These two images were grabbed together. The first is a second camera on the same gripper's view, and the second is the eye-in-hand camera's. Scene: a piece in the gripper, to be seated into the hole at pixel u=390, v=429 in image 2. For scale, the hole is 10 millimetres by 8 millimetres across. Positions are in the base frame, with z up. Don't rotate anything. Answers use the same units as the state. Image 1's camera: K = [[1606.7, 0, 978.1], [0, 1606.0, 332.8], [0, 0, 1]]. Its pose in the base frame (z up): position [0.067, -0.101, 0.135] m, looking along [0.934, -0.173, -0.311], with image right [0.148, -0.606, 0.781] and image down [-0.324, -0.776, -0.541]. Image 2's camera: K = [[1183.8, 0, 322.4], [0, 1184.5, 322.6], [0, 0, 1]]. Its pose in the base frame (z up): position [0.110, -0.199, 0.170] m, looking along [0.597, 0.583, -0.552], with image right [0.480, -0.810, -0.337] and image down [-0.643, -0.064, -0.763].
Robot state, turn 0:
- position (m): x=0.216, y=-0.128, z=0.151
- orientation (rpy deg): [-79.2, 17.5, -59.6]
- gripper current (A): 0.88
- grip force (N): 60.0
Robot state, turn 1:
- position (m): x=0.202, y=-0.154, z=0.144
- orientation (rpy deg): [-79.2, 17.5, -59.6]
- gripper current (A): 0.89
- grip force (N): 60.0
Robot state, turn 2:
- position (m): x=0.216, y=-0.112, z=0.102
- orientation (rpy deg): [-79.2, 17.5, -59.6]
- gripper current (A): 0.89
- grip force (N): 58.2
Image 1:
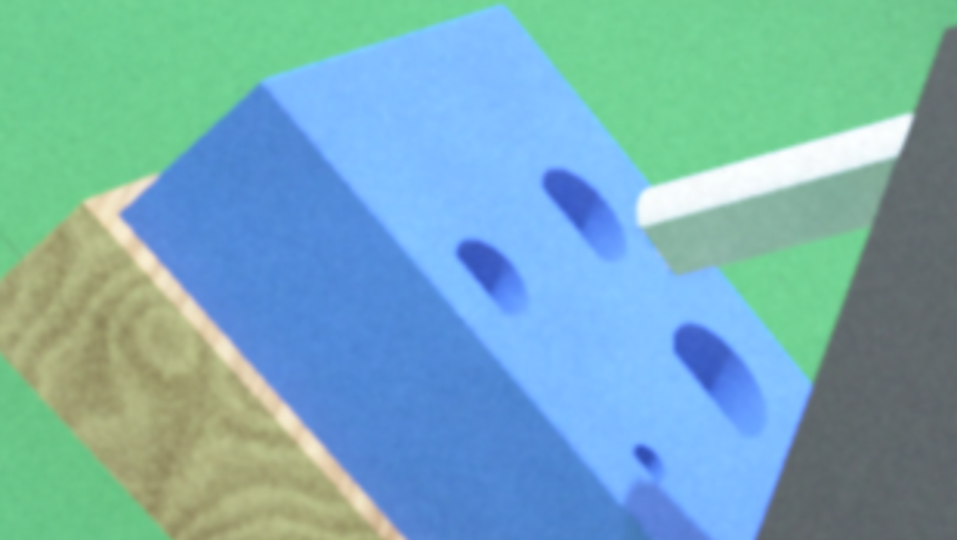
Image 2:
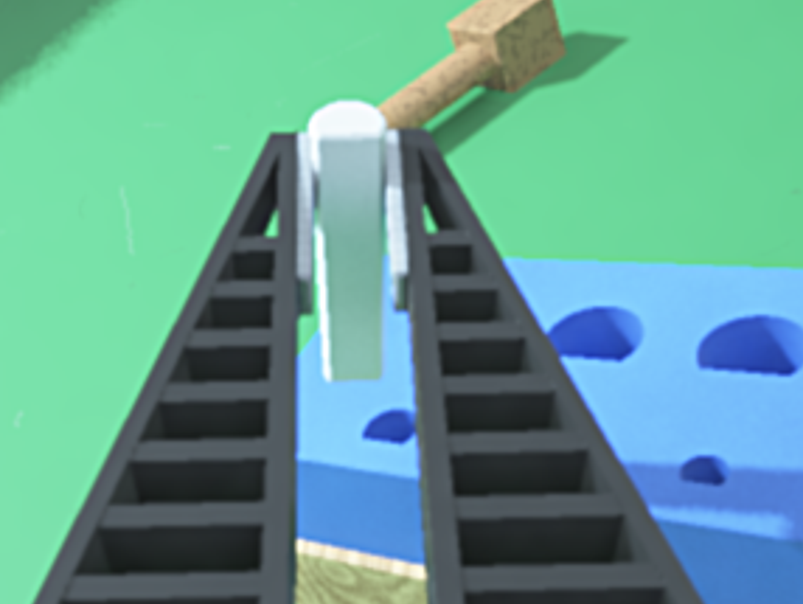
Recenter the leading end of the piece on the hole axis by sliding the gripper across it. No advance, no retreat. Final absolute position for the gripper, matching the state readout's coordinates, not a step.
x=0.226, y=-0.105, z=0.102
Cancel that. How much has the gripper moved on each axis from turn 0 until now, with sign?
x=0.000, y=0.016, z=-0.049
